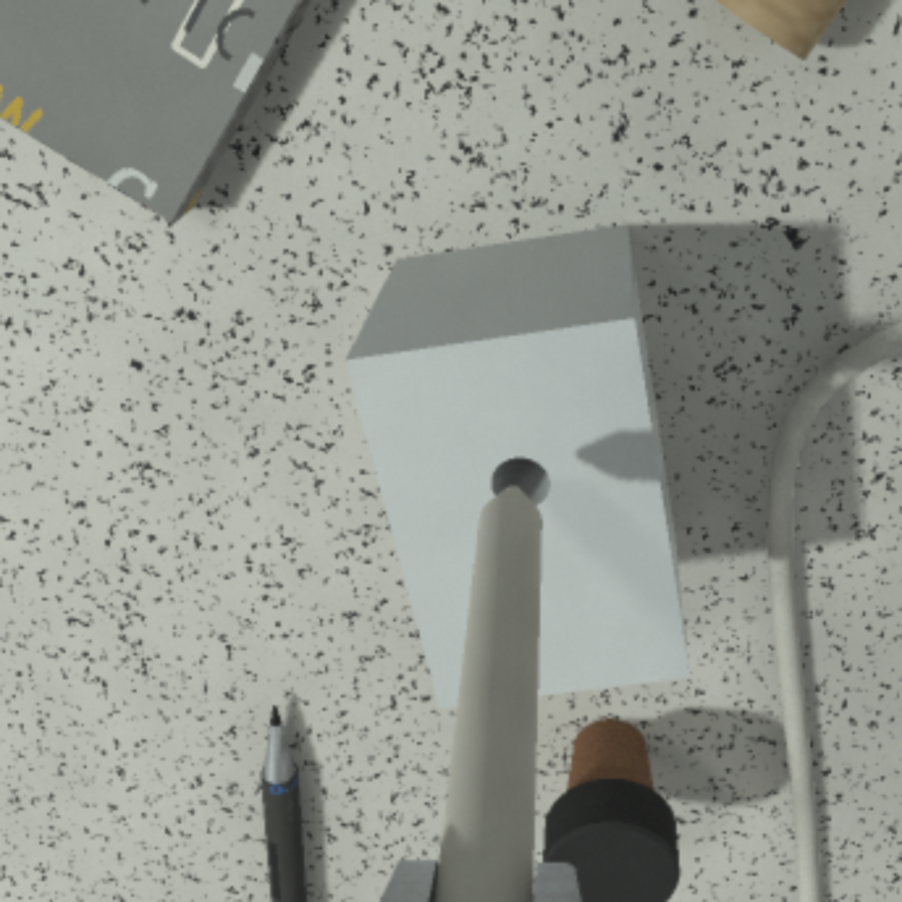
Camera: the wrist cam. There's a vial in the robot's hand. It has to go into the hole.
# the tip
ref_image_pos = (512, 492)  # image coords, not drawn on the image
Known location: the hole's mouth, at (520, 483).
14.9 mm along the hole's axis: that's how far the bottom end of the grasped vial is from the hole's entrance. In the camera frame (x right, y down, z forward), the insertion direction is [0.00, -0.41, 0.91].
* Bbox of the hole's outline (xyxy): [491, 457, 550, 509]
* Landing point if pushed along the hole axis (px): (518, 452)
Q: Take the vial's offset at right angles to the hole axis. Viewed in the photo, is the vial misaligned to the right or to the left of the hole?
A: Left
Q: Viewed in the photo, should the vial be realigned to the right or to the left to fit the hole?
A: Right
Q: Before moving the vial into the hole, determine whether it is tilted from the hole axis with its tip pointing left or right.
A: Left
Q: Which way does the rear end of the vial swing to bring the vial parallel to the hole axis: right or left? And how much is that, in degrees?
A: 2° left
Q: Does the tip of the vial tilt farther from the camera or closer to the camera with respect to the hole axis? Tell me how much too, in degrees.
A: 1° closer
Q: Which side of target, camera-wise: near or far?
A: Near.
